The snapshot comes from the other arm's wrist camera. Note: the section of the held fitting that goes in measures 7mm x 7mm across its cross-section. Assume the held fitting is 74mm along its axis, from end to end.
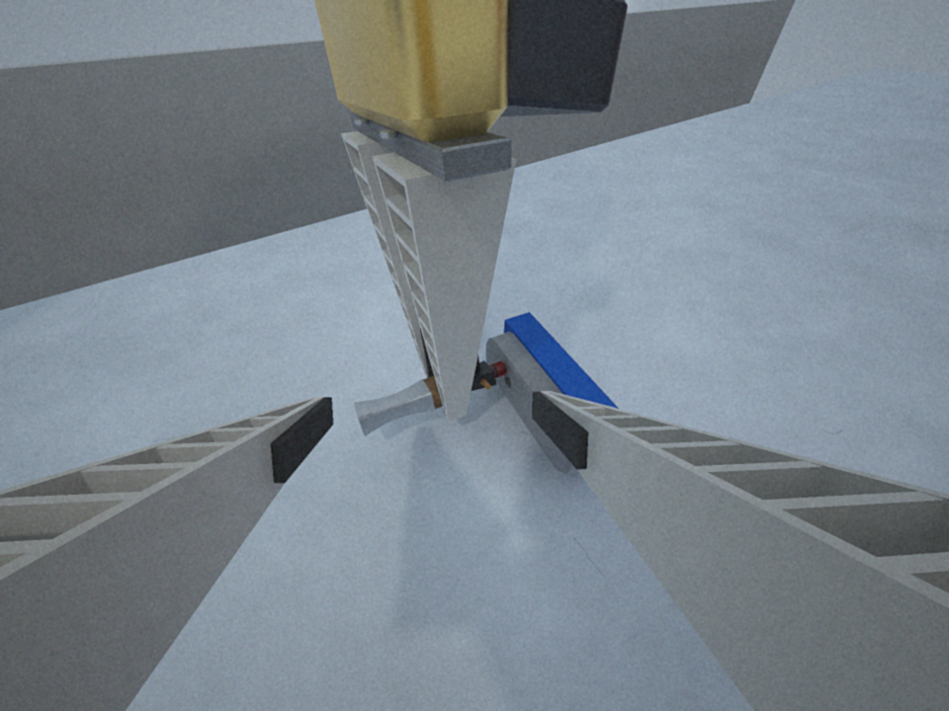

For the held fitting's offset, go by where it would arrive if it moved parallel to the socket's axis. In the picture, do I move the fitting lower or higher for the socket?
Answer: Move it lower in the picture.
